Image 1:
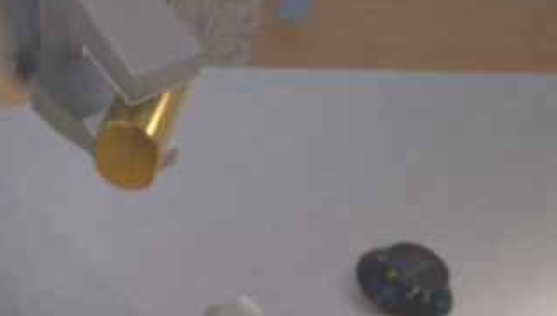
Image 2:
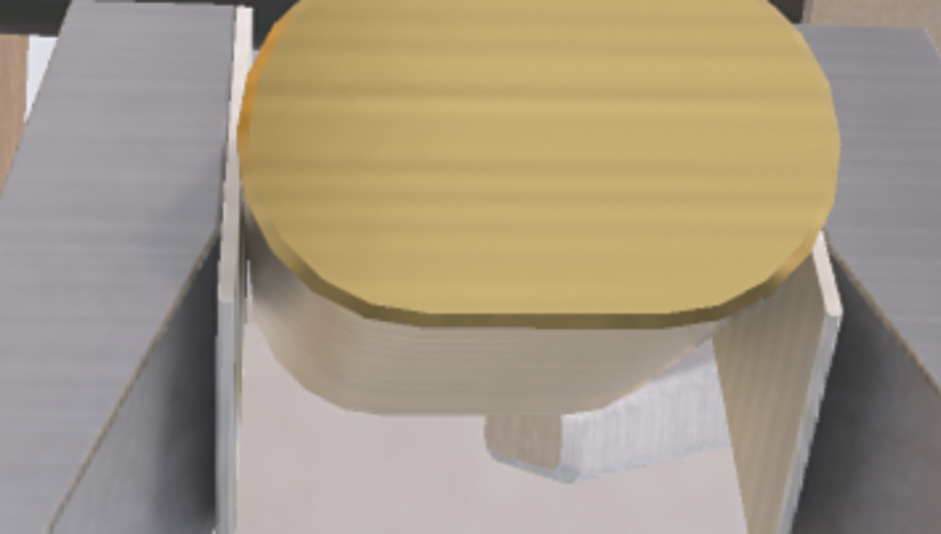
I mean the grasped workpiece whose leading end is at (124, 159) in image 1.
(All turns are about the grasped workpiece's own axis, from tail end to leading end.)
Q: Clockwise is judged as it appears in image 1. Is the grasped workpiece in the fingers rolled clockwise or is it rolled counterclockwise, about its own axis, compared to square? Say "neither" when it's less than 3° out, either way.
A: neither
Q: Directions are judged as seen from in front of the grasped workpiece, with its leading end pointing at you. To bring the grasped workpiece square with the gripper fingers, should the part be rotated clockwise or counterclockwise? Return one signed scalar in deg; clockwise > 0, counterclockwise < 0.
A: -1.0
